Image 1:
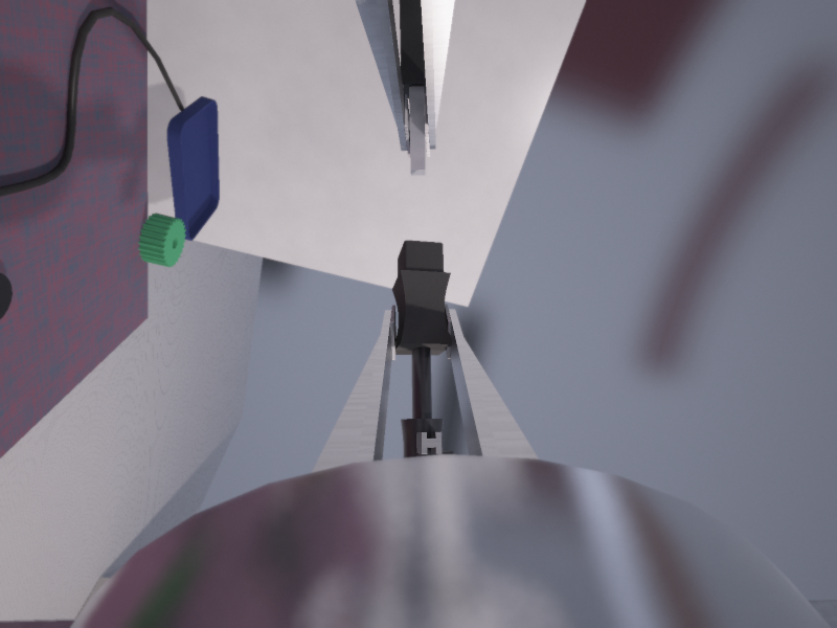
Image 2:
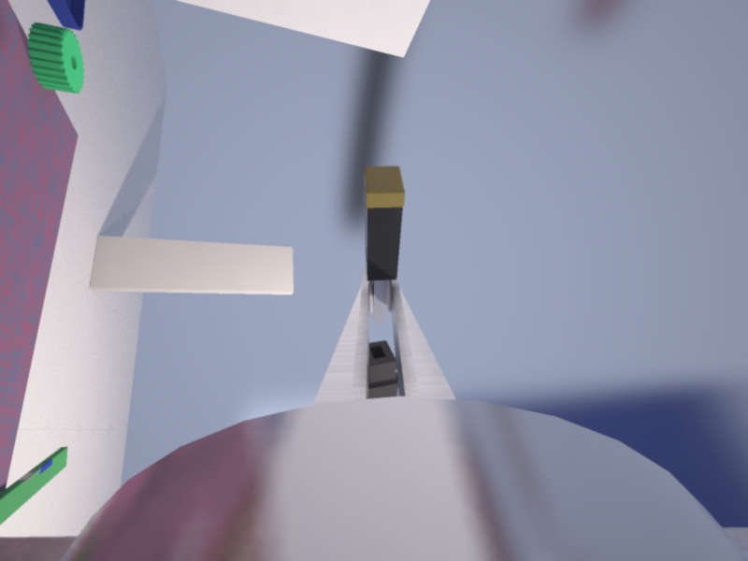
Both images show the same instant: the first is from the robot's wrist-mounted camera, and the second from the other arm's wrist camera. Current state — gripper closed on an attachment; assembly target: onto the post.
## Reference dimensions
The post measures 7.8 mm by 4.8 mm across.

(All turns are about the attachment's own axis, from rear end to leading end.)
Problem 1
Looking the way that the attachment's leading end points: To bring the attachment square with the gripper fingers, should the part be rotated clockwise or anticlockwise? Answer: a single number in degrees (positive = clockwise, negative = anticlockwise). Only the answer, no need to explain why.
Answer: -11
